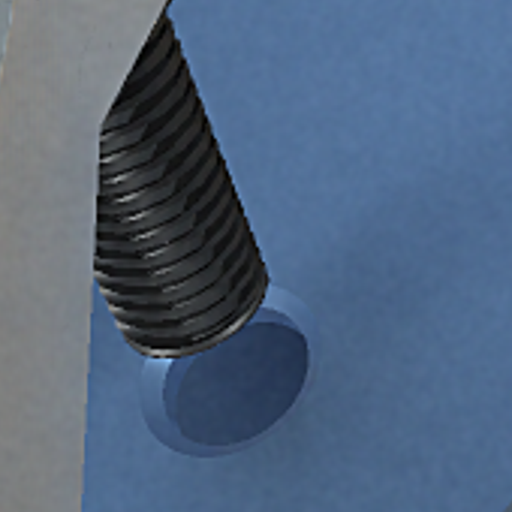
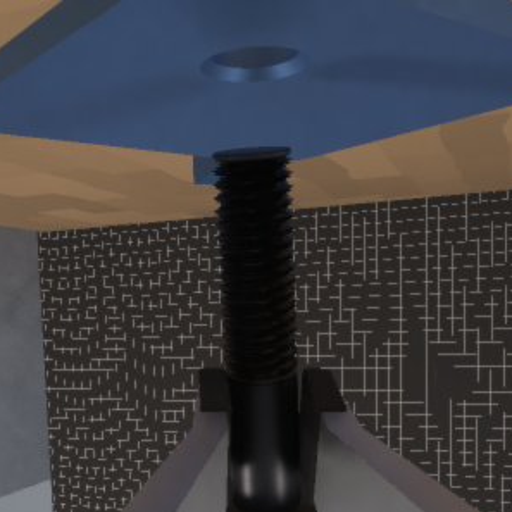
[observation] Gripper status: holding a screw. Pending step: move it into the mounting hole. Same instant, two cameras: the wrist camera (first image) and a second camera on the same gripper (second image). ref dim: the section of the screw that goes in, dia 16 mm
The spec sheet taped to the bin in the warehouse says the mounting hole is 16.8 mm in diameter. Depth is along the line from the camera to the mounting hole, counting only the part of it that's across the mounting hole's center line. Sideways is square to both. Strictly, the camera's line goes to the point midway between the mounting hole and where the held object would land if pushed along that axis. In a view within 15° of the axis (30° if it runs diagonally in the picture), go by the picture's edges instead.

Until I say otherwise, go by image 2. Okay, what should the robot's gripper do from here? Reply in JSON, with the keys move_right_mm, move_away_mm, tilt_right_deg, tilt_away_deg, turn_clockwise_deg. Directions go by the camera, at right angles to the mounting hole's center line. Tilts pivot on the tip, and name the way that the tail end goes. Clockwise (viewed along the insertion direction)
{"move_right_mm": 1.1, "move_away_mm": -0.3, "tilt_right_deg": -1, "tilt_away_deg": -15, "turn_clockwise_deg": 0}
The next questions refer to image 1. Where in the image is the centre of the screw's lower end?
[196, 303]
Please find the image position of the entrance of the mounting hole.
[231, 366]
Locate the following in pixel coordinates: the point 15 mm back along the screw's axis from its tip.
[153, 204]
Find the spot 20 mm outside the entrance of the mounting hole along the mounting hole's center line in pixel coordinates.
[171, 288]
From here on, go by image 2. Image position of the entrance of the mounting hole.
[255, 65]
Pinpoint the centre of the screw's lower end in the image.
[251, 150]
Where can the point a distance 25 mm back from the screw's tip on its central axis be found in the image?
[257, 278]
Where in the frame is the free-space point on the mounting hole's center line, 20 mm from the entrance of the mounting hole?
[257, 174]
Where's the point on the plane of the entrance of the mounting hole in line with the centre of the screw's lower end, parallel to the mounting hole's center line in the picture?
[249, 66]
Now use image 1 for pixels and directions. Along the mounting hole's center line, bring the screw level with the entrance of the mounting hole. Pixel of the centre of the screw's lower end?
[240, 363]
